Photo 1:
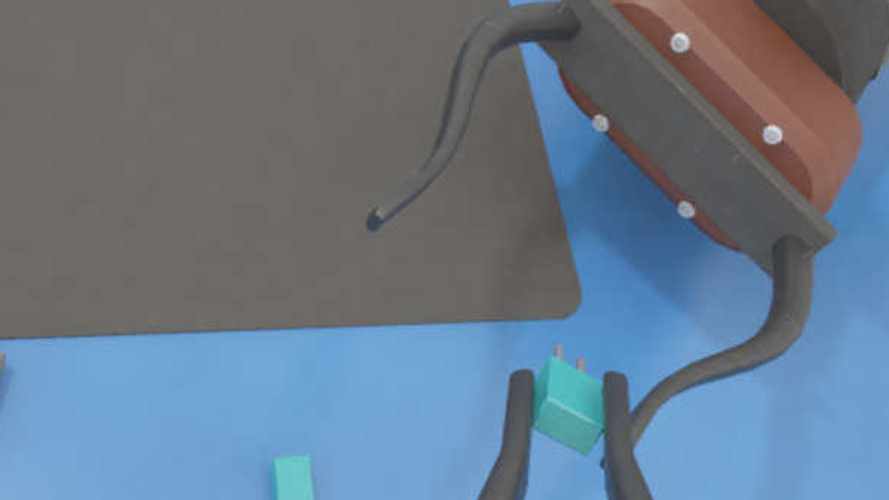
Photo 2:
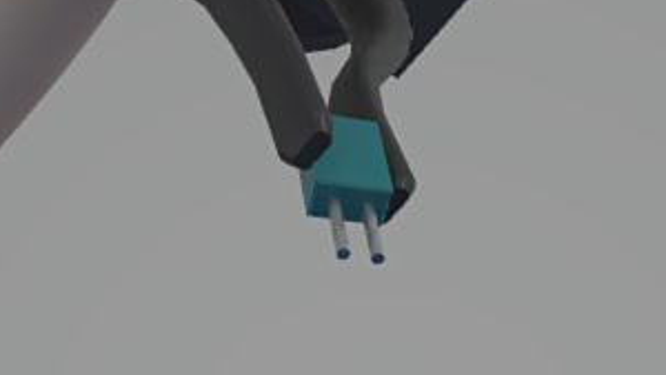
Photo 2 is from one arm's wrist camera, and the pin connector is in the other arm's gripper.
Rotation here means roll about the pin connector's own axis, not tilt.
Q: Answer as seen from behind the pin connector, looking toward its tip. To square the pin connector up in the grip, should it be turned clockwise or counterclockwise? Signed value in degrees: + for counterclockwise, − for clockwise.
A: 28.6
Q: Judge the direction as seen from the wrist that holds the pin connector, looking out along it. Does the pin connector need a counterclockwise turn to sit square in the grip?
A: Yes
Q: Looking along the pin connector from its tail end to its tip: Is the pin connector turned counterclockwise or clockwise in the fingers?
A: Clockwise
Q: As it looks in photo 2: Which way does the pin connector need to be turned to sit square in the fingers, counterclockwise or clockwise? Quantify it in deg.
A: Clockwise, 28.6 deg
